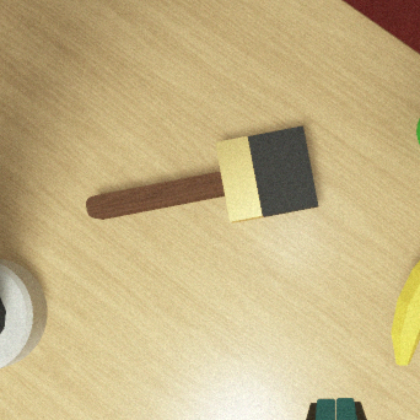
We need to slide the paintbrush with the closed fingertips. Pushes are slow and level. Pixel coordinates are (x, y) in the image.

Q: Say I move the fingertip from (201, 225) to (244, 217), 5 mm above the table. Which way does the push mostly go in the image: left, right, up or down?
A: right

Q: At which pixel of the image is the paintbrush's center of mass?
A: (229, 182)

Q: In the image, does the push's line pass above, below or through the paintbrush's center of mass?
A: Below it

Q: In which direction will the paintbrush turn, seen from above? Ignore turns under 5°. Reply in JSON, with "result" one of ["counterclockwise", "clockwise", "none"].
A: {"result": "counterclockwise"}
